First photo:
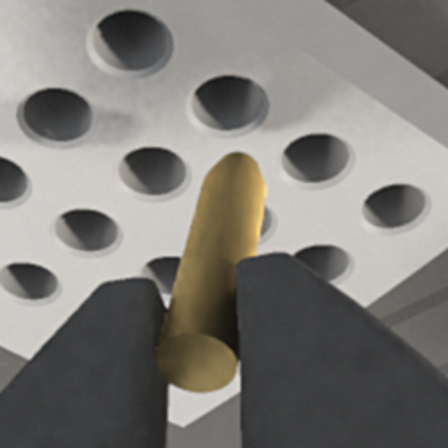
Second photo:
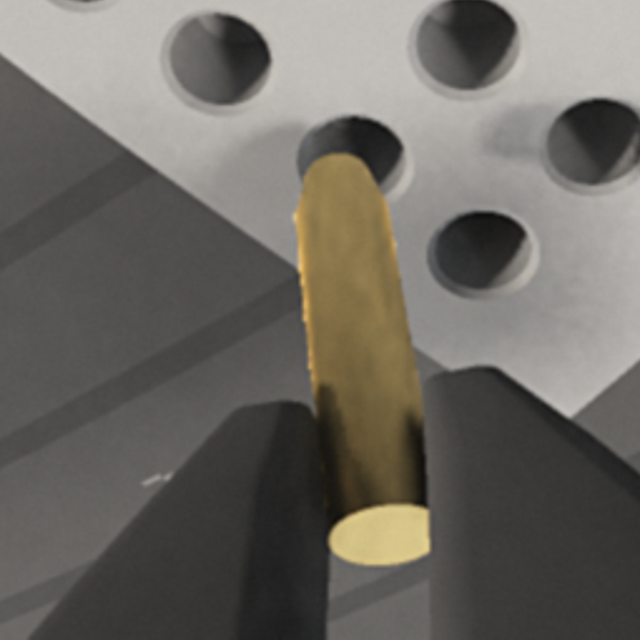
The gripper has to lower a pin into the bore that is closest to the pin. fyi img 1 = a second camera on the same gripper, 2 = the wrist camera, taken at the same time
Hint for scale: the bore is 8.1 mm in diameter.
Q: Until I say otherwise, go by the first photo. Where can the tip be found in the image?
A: (238, 169)
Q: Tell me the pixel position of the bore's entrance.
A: (227, 107)
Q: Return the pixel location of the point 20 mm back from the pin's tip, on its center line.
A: (213, 282)
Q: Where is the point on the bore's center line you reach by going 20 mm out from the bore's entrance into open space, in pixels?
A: (233, 239)
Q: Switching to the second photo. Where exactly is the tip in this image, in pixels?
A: (336, 176)
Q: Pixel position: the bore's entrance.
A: (355, 163)
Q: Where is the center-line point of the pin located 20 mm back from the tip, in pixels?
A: (366, 389)
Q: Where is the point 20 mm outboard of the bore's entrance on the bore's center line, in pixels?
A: (341, 315)
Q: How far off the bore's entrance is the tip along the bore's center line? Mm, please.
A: 7.0 mm
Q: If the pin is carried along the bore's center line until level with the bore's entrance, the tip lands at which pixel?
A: (342, 130)
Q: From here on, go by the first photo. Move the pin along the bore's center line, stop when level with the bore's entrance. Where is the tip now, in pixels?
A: (235, 127)
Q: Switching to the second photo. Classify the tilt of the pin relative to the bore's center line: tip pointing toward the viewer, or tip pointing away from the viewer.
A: toward
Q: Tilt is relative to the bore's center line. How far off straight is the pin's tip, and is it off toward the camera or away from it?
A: 11°, toward the camera
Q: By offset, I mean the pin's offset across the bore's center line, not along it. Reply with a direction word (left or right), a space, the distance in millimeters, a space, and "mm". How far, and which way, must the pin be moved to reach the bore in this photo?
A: right 1.3 mm
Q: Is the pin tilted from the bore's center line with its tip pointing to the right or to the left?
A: left
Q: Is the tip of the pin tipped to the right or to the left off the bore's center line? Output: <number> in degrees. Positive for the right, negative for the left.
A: -10
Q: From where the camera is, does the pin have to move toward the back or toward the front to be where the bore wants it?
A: back
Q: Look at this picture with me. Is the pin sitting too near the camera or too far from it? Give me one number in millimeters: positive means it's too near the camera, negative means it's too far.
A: +2.9 mm
